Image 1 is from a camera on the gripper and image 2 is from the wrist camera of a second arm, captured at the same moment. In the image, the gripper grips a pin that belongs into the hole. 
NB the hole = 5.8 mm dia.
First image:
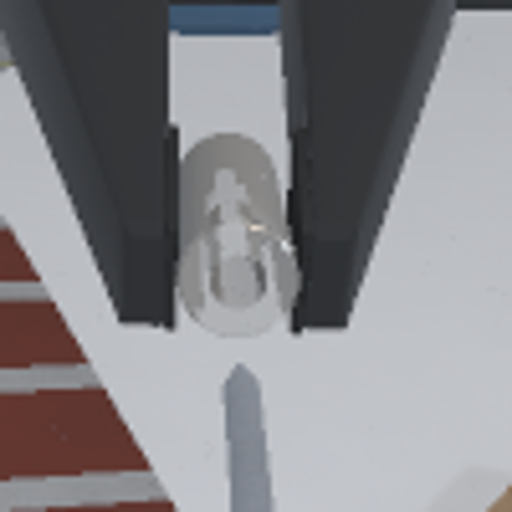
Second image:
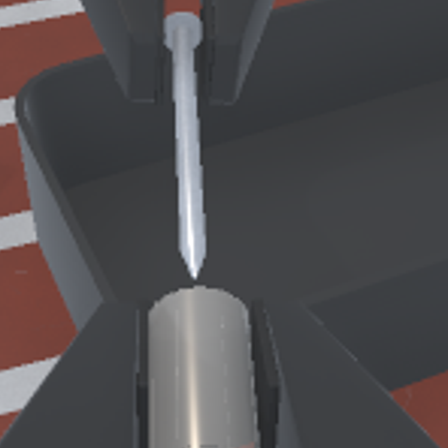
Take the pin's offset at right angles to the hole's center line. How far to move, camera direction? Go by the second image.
5.1 mm toward the camera.

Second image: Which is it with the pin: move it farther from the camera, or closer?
Move it closer to the camera, 5.1 mm.

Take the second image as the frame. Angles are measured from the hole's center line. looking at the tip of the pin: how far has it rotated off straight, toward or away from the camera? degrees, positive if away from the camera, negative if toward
-4°

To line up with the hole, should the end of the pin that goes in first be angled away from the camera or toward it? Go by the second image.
away
